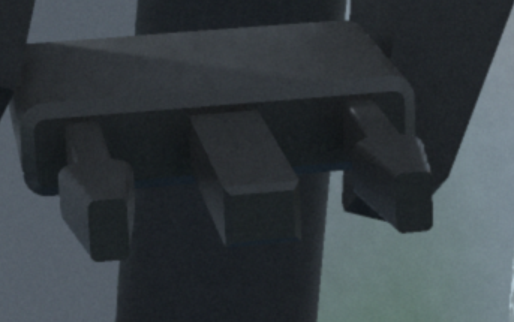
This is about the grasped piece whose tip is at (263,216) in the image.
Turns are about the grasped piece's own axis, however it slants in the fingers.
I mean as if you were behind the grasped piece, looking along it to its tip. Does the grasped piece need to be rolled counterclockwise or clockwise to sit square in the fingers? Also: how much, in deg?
Counterclockwise, 19°
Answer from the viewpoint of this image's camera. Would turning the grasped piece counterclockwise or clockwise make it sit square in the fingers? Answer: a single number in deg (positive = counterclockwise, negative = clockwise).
-19
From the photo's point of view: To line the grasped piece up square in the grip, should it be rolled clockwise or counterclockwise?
Clockwise
